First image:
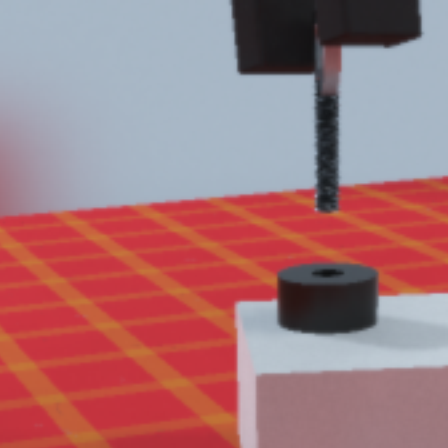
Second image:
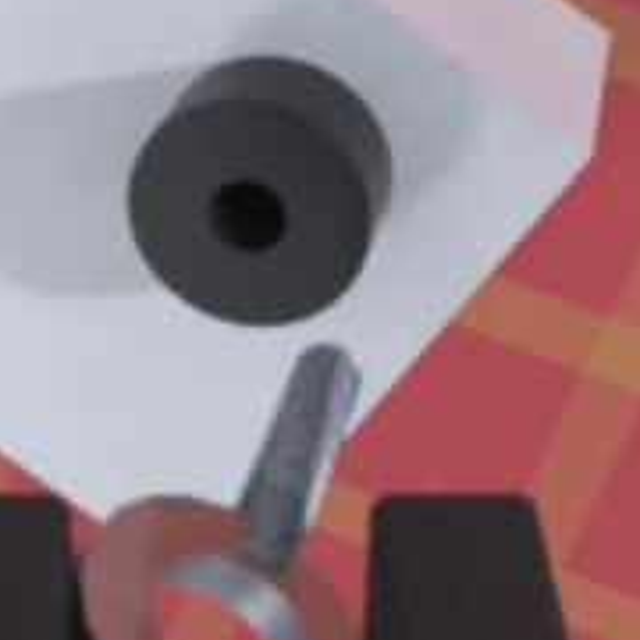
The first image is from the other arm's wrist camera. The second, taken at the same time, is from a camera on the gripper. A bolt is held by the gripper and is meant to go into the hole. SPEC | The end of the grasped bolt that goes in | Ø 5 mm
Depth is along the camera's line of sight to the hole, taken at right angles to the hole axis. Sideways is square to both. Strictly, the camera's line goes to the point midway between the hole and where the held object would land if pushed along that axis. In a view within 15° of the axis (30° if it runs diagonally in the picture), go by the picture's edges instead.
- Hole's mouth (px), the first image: (327, 273)
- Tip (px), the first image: (327, 210)
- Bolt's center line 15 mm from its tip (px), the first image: (327, 129)
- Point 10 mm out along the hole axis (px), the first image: (327, 219)
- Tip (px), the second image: (328, 371)
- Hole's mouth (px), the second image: (247, 216)
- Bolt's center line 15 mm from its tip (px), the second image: (282, 490)
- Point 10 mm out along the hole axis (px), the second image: (213, 276)
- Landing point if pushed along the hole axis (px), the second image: (353, 307)
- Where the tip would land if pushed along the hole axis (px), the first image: (327, 261)

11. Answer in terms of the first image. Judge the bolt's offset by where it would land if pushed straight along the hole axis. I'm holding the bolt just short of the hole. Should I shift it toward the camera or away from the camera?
I should shift it toward the camera.

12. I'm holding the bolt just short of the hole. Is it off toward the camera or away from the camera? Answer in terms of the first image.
It's off away from the camera.

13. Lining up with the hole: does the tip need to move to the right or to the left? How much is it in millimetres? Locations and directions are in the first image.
0.1 mm right
